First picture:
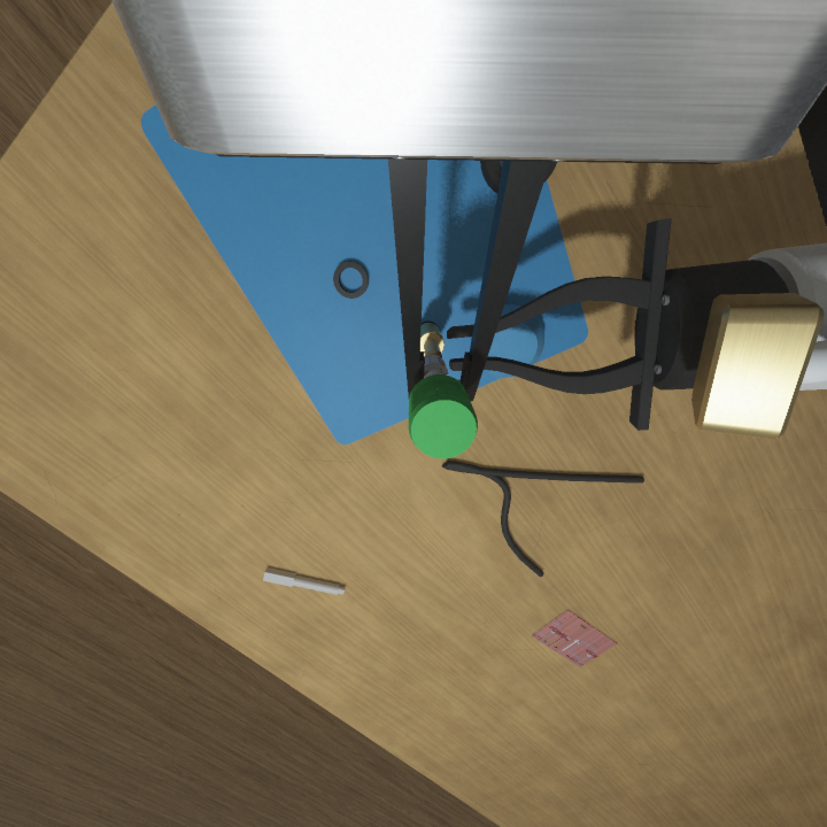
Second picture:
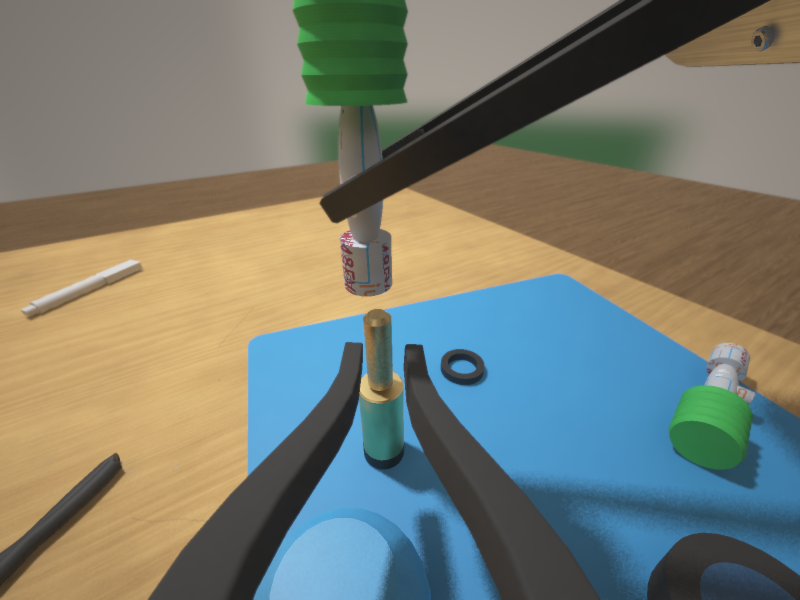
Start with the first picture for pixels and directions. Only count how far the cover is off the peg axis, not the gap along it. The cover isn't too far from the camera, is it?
Yes, it is.

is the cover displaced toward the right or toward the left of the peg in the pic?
toward the left

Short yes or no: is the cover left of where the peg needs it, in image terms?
Yes

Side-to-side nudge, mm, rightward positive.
2.2 mm
